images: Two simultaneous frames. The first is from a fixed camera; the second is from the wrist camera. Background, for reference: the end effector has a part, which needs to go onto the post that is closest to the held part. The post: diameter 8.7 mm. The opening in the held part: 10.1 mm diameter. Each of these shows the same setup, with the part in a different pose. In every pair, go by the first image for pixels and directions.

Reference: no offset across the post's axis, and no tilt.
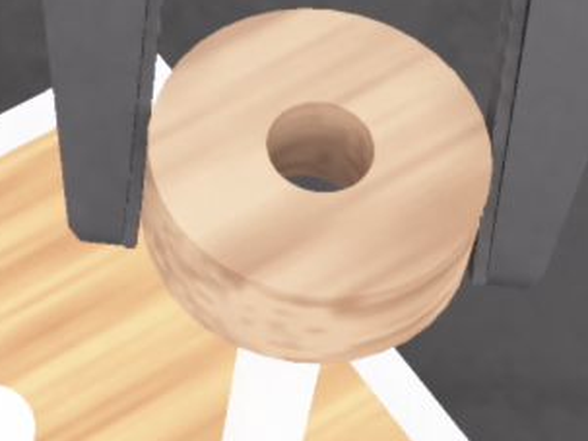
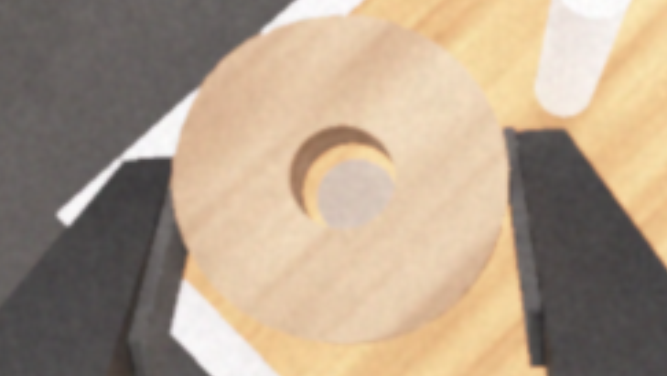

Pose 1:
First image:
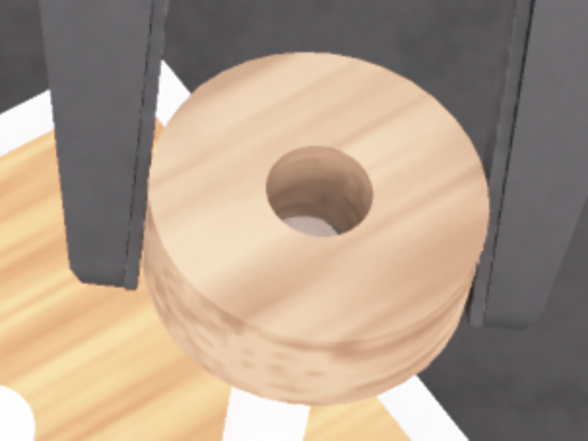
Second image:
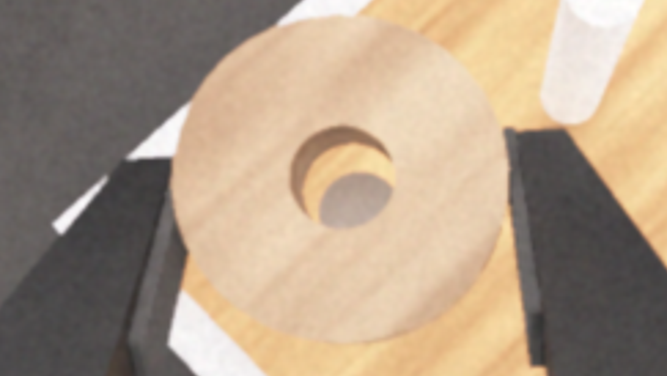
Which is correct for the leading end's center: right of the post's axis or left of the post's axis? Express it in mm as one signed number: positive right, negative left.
0.7
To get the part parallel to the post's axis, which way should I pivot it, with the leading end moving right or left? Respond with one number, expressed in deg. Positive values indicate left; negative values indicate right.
0
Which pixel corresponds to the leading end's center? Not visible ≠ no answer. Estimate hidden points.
(305, 260)

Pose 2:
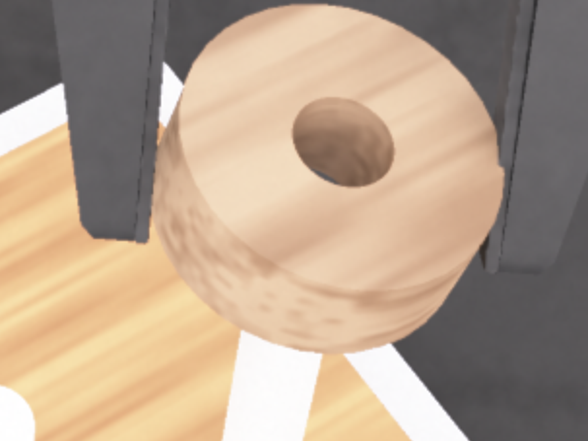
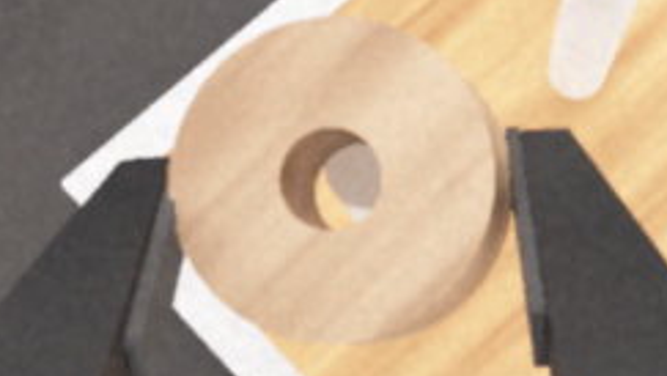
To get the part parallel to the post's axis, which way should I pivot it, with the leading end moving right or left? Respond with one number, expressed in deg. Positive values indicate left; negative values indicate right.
-10
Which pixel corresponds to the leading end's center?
(306, 210)

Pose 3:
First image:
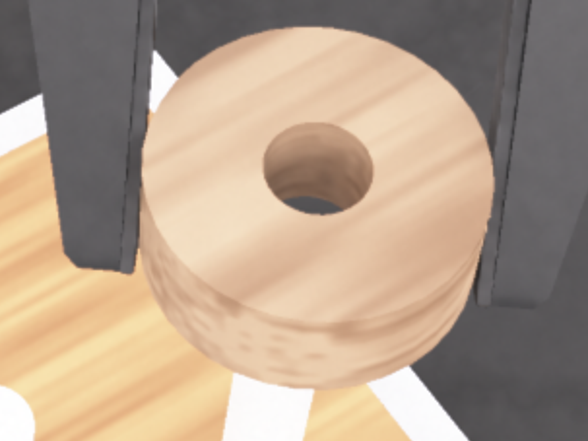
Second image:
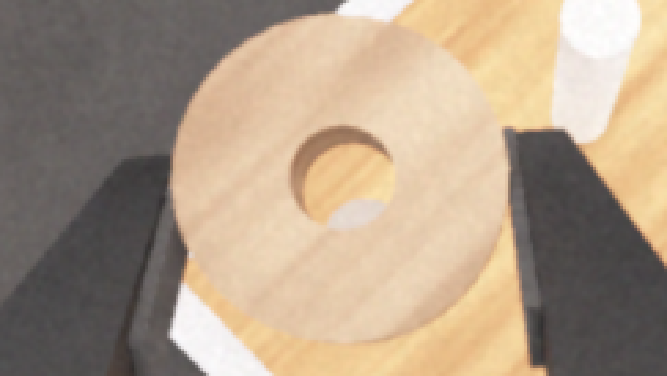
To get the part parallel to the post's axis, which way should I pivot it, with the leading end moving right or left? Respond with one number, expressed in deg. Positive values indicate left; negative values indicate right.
2
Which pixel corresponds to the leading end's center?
(307, 241)
